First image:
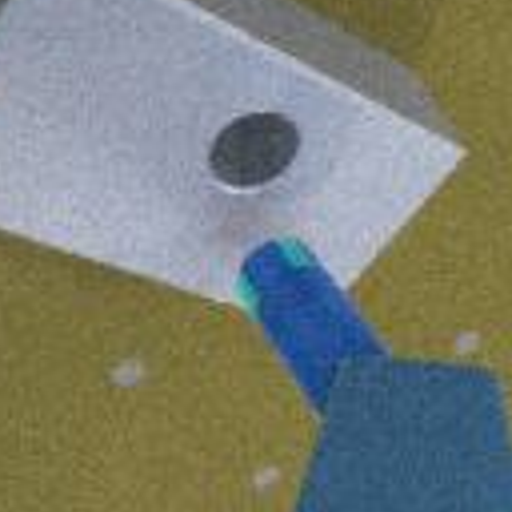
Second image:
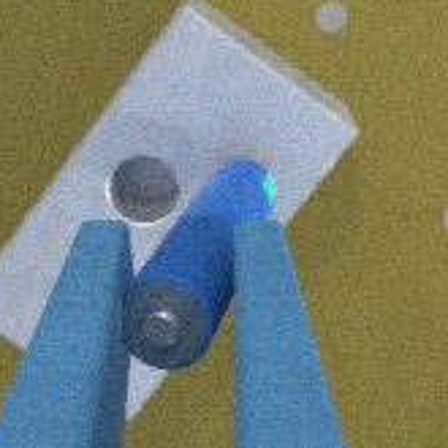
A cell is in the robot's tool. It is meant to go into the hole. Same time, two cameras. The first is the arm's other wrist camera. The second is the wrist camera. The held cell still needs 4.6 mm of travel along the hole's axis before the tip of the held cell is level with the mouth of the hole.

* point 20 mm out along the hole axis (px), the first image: (319, 271)
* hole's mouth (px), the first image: (255, 153)

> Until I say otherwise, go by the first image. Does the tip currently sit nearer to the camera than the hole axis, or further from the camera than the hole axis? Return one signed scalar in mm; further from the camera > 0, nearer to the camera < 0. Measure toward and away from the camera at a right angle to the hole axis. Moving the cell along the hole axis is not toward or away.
14.8
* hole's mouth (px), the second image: (143, 190)

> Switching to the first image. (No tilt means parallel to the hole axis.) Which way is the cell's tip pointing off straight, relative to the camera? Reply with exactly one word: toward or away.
away

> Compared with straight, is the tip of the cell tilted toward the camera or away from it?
The tip is tilted 10° away from the camera.
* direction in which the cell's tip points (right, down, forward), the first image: [-0.46, -0.61, 0.65]
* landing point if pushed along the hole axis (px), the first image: (263, 249)
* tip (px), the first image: (276, 274)
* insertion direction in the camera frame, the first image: [-0.42, -0.75, 0.51]
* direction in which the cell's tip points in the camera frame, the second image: [0.20, -0.16, 0.97]
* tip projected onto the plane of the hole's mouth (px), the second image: (242, 181)
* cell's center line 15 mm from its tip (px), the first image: (324, 341)

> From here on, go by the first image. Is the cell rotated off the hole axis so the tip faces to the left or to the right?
left
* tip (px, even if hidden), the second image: (242, 191)
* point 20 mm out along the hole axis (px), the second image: (129, 240)
